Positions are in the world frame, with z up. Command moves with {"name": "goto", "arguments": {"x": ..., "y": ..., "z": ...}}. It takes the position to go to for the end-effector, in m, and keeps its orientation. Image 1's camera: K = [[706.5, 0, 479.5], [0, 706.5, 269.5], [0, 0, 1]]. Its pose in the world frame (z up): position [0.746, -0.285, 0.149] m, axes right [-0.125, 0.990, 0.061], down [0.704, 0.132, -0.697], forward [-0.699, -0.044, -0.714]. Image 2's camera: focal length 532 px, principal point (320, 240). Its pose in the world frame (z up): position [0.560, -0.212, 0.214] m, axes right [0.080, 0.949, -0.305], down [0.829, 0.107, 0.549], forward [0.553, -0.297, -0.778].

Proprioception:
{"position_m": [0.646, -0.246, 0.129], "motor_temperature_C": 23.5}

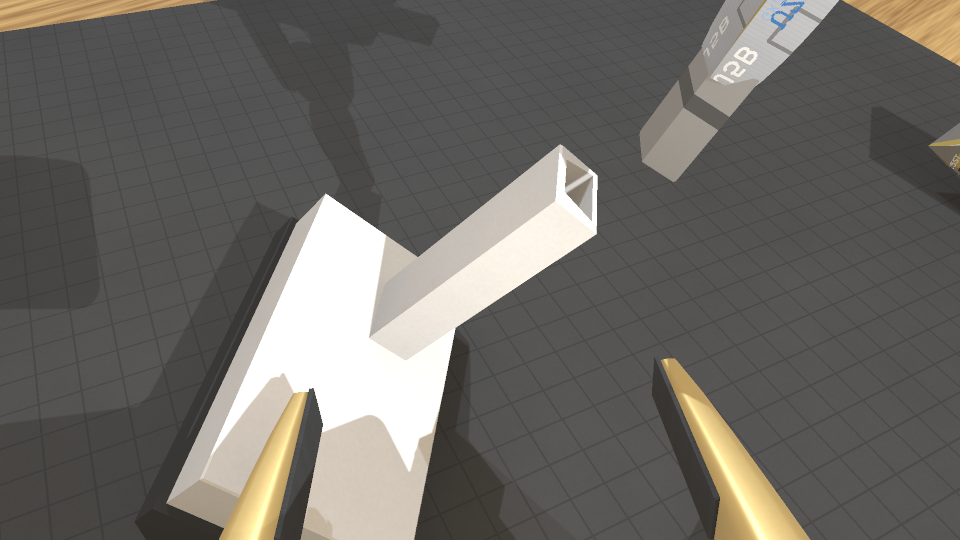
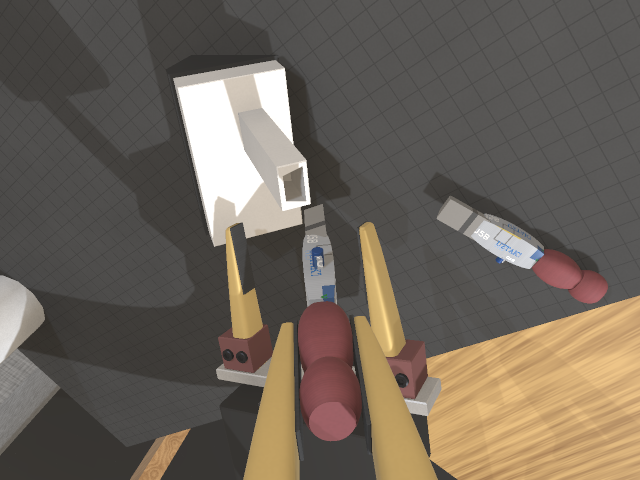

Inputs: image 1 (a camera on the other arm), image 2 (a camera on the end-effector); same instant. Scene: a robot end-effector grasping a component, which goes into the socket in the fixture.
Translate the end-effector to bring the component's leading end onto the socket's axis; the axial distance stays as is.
{"name": "goto", "arguments": {"x": 0.641, "y": -0.247, "z": 0.130}}
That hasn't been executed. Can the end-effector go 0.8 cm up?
{"name": "goto", "arguments": {"x": 0.646, "y": -0.246, "z": 0.137}}
